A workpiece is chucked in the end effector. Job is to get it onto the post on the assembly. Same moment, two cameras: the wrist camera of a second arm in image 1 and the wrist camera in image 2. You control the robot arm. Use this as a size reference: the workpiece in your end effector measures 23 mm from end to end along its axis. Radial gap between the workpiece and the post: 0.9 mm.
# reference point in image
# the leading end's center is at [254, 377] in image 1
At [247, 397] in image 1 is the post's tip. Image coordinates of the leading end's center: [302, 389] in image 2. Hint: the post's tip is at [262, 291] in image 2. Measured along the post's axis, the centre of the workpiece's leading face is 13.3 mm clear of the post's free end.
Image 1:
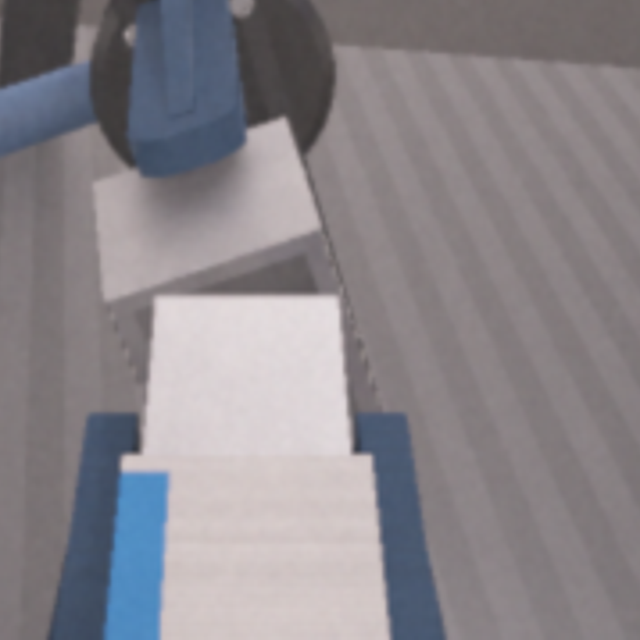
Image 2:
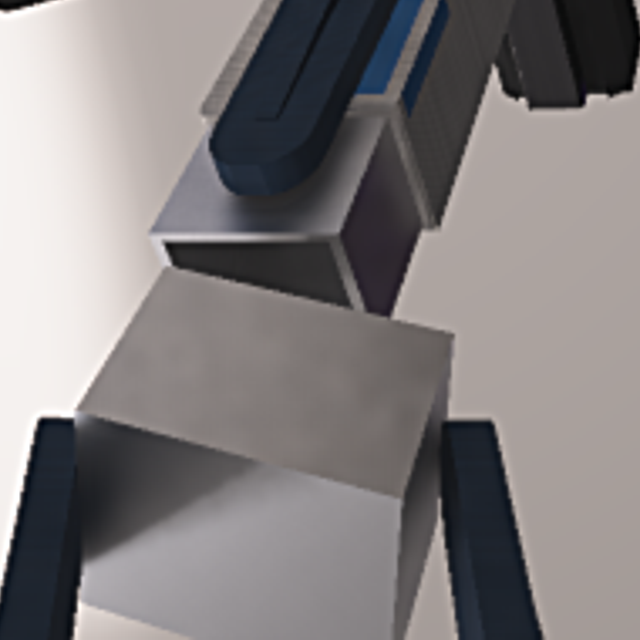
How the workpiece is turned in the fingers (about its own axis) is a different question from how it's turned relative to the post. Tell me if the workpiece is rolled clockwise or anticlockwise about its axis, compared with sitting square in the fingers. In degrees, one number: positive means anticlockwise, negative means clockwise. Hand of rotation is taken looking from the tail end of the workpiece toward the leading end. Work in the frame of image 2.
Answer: -1
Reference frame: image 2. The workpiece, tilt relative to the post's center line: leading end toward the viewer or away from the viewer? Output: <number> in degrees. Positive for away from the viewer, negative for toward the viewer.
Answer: 8
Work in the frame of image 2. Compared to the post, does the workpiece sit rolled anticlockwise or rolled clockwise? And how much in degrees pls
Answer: 16° clockwise
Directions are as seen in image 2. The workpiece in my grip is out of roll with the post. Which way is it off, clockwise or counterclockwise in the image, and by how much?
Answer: Clockwise, by 16°.
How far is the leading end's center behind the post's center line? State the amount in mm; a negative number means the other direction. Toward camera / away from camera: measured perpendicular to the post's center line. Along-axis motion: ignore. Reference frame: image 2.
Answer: -4.4
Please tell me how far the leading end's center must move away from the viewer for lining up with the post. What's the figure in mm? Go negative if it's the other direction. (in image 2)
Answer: 4.4
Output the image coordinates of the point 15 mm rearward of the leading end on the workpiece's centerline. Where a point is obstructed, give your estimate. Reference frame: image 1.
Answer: [235, 293]
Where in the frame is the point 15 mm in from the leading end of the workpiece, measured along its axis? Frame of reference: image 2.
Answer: [257, 492]
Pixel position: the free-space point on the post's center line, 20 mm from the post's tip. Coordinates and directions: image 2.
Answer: [200, 428]
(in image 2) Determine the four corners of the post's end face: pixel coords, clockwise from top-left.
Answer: [148, 233], [338, 234], [379, 350], [193, 342]
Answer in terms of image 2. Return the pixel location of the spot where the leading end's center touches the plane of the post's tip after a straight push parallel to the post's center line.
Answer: [338, 298]
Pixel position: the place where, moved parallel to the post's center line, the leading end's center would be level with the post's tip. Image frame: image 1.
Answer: [255, 471]
